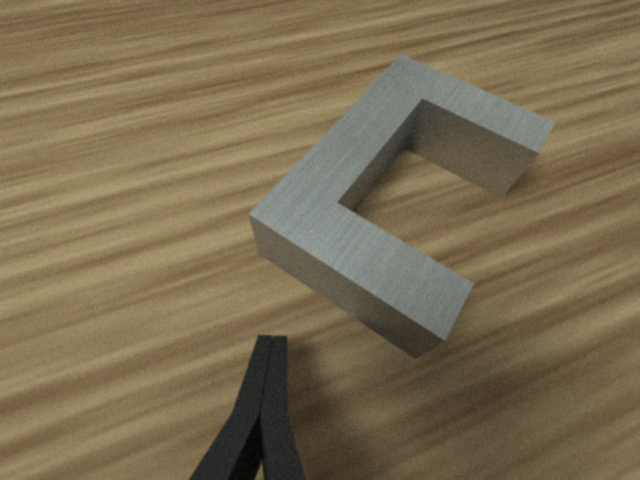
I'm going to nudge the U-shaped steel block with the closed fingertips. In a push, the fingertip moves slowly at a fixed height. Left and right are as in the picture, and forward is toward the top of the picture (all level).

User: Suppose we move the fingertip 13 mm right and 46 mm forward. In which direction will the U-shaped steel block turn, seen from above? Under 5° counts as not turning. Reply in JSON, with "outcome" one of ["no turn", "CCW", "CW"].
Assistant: {"outcome": "CW"}
